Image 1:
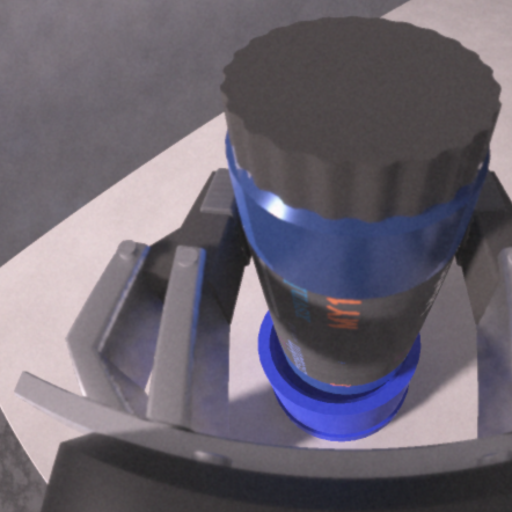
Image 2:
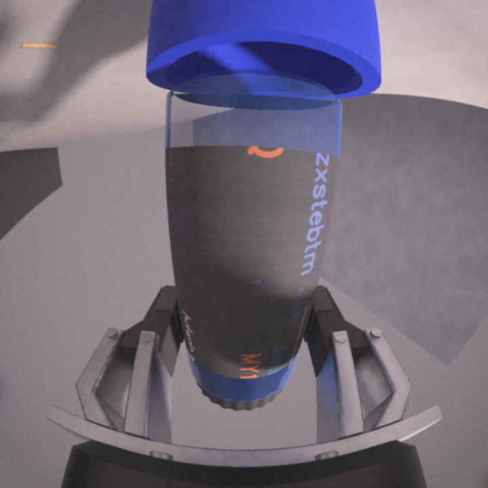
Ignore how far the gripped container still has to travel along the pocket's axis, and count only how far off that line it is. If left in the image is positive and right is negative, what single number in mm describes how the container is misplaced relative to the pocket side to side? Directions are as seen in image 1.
-2.9 mm
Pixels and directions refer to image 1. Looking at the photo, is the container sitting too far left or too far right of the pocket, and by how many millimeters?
Too far right, 2.9 mm
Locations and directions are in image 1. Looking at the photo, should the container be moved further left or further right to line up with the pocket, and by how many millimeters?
Further left, 2.9 mm
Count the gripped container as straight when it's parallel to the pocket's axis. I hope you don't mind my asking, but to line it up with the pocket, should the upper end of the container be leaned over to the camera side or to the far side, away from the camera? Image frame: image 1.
Far side
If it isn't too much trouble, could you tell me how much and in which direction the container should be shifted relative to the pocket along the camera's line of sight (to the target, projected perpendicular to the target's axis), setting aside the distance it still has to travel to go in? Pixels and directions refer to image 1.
1.5 mm away from the camera
